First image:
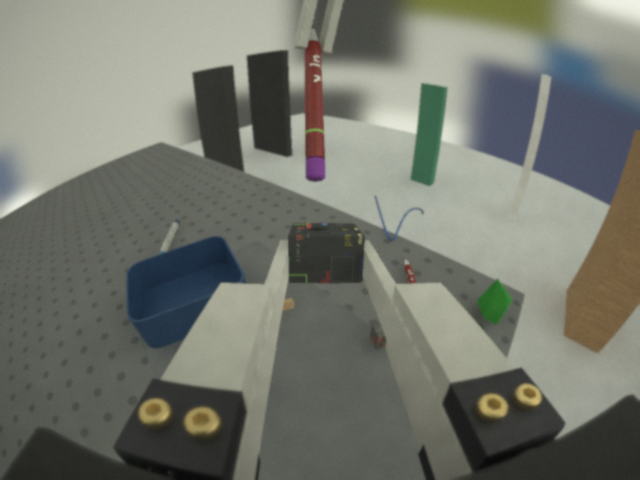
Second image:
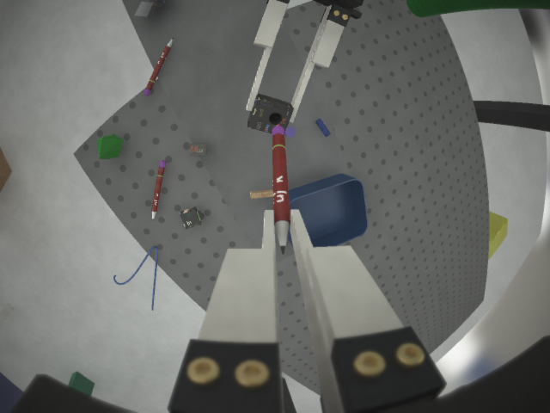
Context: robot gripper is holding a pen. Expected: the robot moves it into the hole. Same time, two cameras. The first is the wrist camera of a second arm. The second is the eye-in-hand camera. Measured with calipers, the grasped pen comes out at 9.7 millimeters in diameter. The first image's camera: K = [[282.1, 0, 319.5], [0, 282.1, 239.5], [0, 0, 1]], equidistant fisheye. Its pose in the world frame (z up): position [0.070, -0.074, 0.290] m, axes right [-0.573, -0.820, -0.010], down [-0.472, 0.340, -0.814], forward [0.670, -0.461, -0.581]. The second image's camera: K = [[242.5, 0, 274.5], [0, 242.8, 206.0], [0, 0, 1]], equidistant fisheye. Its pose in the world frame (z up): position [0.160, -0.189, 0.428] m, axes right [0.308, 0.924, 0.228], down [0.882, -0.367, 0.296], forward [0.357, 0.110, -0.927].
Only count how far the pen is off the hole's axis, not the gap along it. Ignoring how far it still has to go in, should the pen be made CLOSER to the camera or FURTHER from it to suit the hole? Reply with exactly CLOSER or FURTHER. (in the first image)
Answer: CLOSER

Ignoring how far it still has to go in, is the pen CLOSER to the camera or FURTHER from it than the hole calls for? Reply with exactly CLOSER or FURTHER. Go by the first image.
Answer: FURTHER
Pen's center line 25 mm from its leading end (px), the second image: x=279, y=150
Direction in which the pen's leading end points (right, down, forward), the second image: [-0.02, -0.83, 0.56]
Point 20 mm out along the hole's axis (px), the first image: x=316, y=186
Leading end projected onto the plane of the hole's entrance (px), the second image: x=275, y=120

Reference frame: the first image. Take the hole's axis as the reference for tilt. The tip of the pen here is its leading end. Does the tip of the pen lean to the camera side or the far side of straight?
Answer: It leans to the camera side, by 18°.

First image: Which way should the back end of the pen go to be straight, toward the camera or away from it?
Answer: Toward the camera, by 18°.
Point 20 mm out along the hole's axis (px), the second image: x=277, y=126
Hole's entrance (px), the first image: x=316, y=228

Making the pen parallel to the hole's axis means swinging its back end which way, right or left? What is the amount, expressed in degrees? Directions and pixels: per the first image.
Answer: 2° right

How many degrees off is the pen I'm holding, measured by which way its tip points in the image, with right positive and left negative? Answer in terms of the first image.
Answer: 2°
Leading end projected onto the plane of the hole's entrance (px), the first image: x=315, y=227
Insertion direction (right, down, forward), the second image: [-0.09, -0.62, 0.78]
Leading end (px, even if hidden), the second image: x=278, y=129
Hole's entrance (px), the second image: x=275, y=119
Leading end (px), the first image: x=315, y=179
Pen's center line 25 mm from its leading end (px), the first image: x=314, y=132
